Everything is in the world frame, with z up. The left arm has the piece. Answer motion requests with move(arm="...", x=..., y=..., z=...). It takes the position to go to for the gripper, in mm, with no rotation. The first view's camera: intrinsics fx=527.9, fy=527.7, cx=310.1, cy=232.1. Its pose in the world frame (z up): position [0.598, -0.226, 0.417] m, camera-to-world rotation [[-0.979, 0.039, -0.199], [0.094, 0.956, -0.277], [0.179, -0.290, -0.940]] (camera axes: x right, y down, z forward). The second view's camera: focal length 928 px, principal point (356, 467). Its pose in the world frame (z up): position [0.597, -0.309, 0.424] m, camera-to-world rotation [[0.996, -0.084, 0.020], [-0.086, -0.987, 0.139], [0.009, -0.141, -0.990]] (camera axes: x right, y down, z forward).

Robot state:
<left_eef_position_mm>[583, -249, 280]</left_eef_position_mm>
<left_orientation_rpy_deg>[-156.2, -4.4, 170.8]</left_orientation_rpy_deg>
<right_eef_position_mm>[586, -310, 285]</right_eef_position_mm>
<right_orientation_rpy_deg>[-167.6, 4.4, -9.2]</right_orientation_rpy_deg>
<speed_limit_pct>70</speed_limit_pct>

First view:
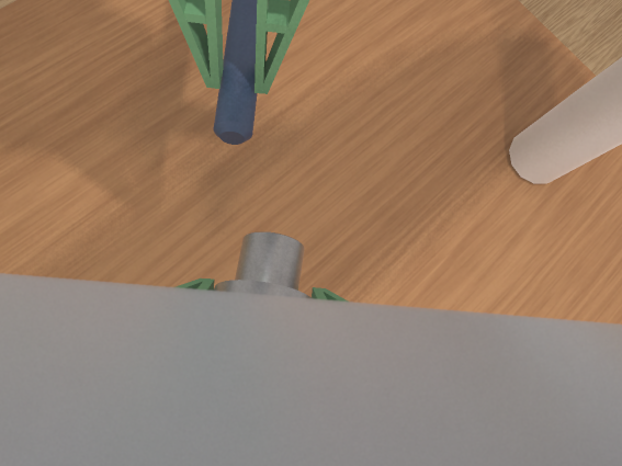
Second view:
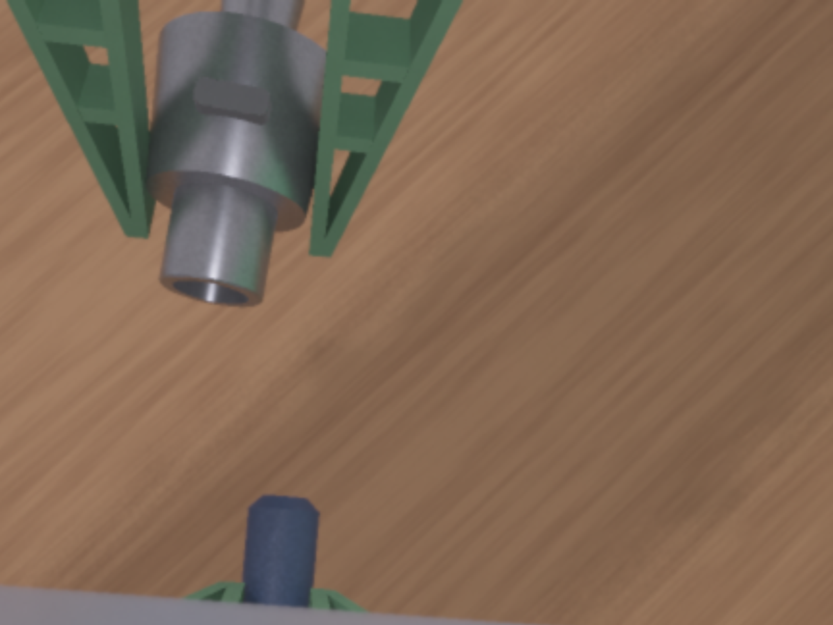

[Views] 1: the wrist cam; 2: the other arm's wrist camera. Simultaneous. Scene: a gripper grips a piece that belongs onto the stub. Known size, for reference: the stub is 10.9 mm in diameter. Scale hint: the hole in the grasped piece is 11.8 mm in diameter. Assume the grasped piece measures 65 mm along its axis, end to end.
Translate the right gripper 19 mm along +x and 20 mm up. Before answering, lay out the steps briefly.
Now at [586, -310, 285]
Move by [19, 0, 20]
x: 586 + 19 = 605
y: -310 + 0 = -310
z: 285 + 20 = 305
Answer: move(arm="right", x=605, y=-310, z=305)
